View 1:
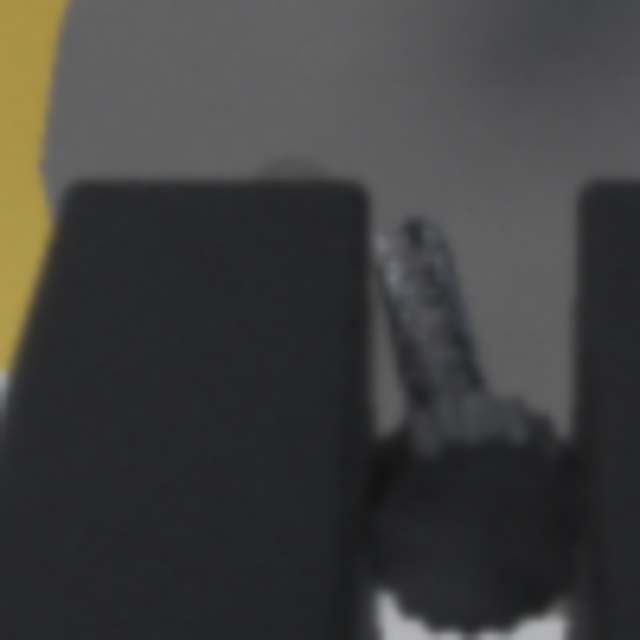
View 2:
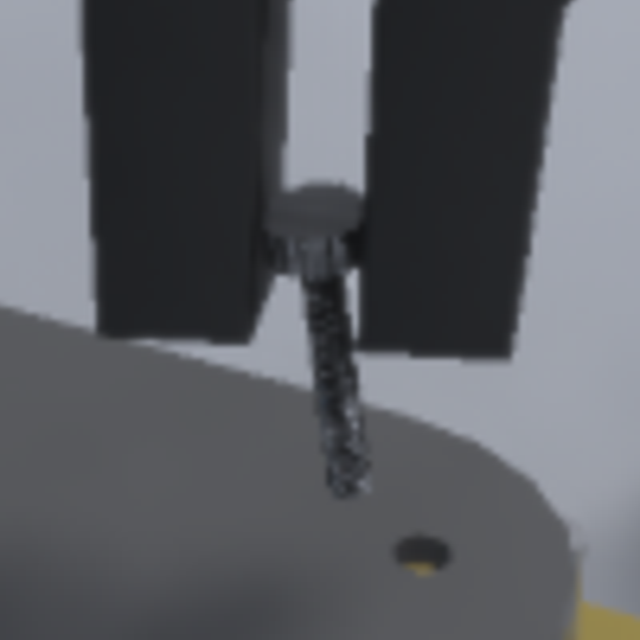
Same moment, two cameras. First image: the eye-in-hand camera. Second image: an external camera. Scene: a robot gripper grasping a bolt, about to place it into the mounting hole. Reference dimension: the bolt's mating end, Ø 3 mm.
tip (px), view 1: (410, 251)
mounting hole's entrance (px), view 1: (293, 203)
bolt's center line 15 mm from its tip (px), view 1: (456, 438)
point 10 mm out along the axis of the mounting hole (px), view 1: (272, 311)
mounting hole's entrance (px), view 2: (421, 553)
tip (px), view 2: (350, 487)
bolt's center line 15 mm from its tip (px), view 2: (325, 296)
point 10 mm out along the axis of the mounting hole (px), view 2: (427, 429)
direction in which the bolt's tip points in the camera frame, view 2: [0.11, 0.85, 0.51]
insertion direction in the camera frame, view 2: [-0.03, 0.85, 0.53]
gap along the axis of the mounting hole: 5.0 mm
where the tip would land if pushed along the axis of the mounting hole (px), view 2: (347, 549)
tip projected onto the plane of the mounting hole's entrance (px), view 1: (414, 199)

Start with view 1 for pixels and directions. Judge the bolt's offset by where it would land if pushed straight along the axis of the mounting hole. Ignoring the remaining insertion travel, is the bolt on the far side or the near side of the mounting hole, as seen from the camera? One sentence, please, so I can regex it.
It is on the near side.

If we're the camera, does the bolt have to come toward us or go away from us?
away from us
